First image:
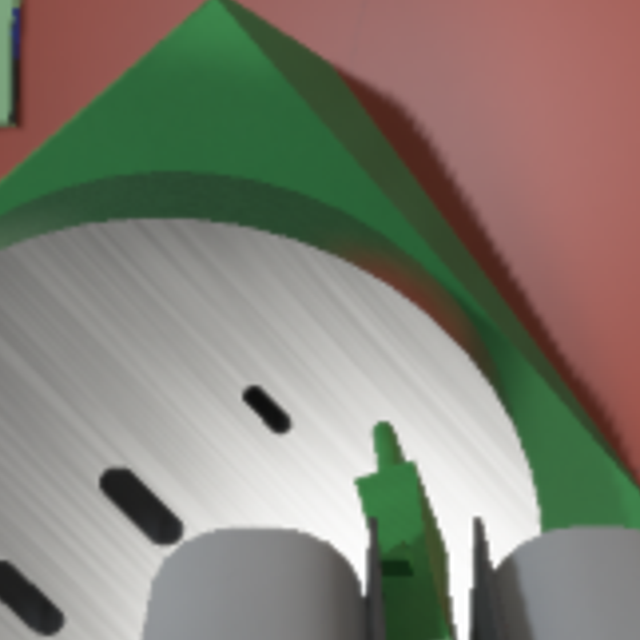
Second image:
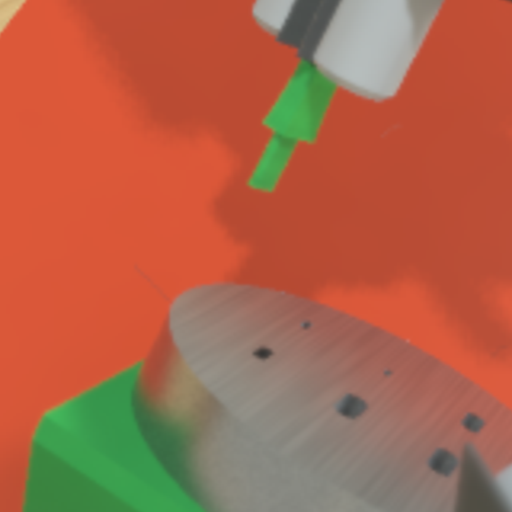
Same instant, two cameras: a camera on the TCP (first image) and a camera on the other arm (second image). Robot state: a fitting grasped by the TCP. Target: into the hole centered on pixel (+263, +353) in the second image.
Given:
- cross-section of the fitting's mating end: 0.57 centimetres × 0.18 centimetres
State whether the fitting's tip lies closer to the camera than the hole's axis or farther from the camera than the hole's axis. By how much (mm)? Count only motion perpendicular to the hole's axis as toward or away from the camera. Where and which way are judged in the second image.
farther, 4 mm

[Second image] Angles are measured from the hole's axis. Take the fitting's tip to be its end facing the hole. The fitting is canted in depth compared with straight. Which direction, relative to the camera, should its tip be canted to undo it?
Away from the camera

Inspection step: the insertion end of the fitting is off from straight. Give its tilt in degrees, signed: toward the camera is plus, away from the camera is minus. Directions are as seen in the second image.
3°

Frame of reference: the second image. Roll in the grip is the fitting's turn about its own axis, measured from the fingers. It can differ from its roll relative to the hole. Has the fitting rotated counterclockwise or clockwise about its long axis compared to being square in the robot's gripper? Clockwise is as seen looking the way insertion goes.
counterclockwise

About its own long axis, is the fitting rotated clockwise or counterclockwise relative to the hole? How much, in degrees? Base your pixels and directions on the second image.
clockwise, 21 deg

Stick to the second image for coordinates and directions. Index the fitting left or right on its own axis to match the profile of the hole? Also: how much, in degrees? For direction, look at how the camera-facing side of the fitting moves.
right, 21 deg
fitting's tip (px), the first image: (390, 449)
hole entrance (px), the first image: (267, 410)
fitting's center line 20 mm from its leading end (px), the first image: (415, 598)
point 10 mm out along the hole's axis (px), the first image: (264, 457)
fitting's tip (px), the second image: (260, 187)
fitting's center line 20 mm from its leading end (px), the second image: (318, 74)
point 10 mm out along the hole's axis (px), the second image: (290, 301)
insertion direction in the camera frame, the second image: [-0.36, 0.85, 0.39]
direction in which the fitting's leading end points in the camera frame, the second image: [-0.39, 0.86, 0.34]
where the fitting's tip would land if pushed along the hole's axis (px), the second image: (198, 312)
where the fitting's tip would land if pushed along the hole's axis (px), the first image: (378, 334)

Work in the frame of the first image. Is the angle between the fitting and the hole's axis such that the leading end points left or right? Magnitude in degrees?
left, 2 deg

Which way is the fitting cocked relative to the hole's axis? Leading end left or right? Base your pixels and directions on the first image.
left

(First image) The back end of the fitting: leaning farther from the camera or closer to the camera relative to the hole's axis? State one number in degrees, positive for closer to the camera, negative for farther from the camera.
-3

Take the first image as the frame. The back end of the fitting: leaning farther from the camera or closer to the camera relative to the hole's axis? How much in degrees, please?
farther, 3 deg
